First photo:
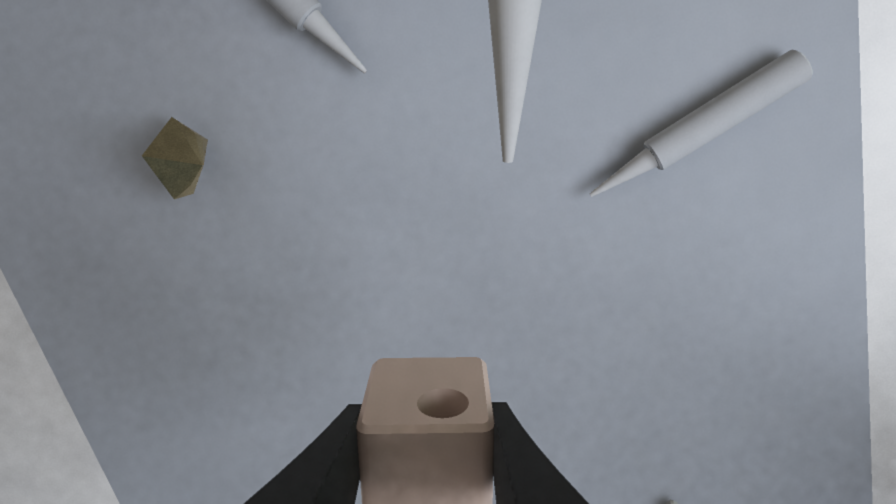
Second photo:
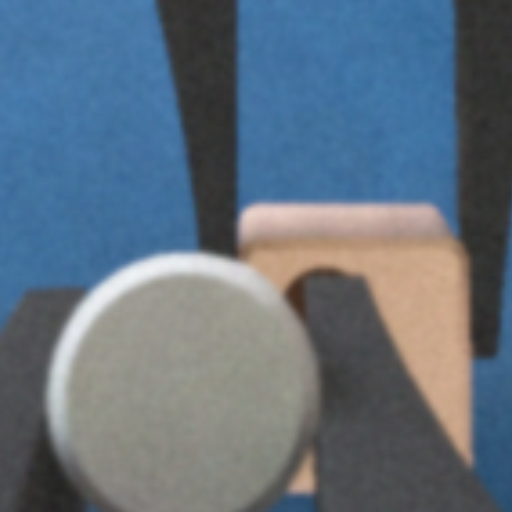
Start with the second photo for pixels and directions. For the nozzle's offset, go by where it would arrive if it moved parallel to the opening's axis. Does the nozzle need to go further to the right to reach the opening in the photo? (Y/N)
Y

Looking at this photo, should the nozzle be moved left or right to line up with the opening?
It should be moved right.

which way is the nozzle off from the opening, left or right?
left

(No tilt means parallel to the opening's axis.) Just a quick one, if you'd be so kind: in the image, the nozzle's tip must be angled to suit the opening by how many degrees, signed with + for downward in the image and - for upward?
-9°

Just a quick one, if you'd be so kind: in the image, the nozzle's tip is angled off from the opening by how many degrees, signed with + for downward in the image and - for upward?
+9°

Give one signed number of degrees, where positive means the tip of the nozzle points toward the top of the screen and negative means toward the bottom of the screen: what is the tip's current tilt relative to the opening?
-9

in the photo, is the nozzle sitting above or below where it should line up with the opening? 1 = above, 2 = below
1

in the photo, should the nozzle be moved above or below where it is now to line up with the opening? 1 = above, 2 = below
2

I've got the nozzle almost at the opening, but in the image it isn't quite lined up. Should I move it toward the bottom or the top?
bottom
